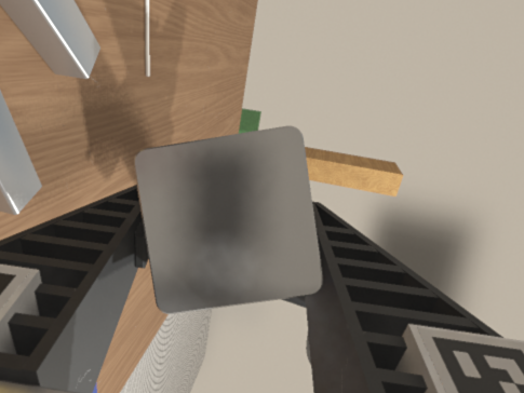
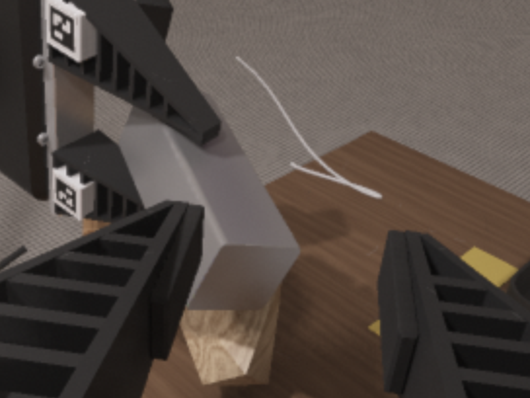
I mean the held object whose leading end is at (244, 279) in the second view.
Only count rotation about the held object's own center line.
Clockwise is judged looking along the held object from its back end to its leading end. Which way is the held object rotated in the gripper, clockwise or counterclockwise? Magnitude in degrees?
counterclockwise, 16°
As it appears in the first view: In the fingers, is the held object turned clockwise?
no
